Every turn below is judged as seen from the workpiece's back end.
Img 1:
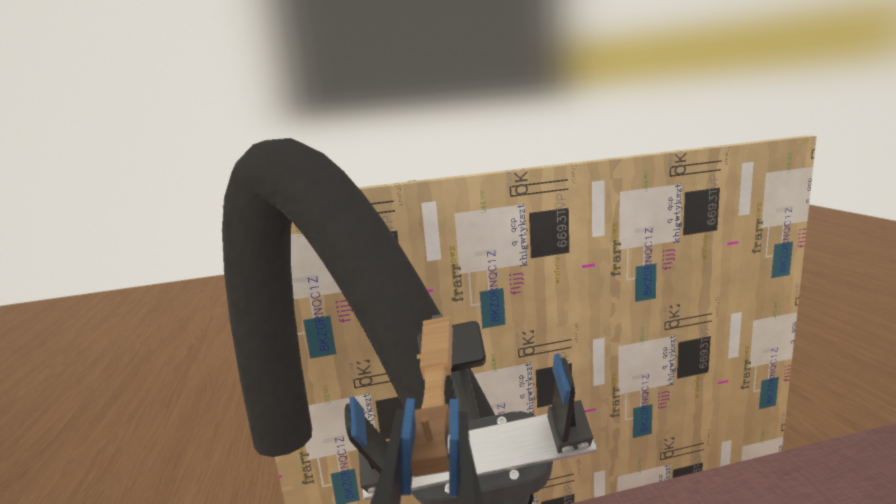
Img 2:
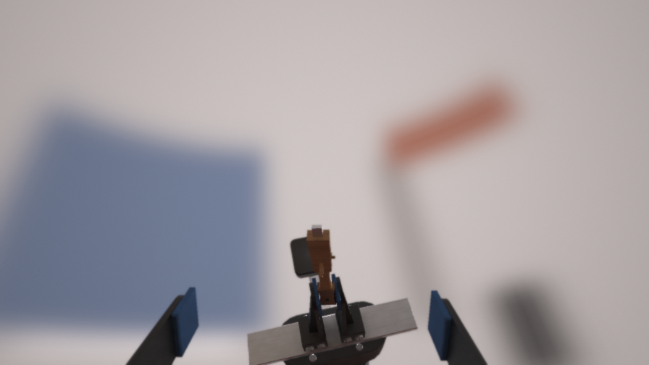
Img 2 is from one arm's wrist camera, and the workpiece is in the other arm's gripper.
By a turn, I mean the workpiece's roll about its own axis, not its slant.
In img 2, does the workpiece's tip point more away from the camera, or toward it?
toward
